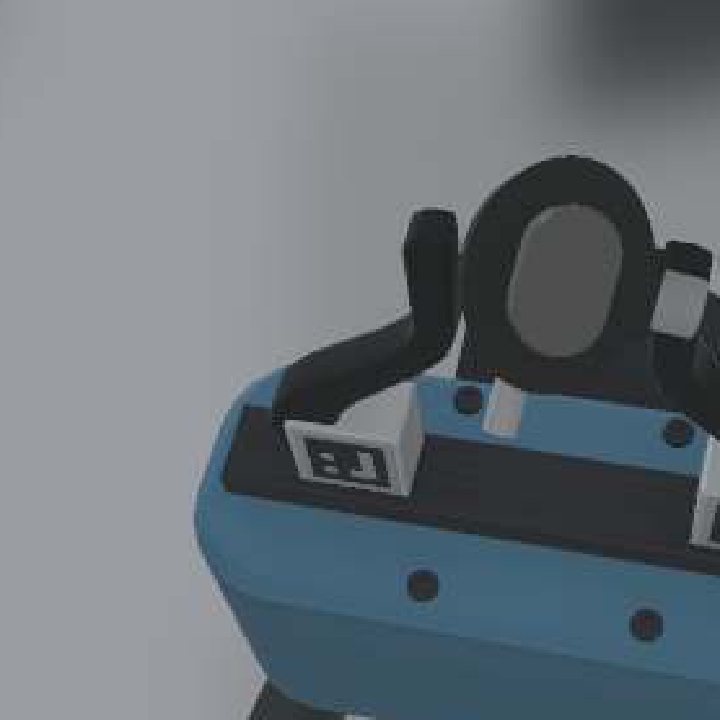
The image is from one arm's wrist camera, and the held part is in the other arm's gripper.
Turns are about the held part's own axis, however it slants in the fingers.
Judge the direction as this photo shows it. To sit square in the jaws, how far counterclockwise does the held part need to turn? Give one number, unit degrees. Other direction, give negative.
7
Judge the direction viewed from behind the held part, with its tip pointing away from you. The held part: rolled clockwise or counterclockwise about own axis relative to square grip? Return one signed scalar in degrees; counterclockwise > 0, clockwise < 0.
7
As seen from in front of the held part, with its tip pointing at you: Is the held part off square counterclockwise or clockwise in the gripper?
Clockwise
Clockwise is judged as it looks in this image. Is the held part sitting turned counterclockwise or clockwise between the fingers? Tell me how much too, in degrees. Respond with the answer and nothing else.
7° clockwise
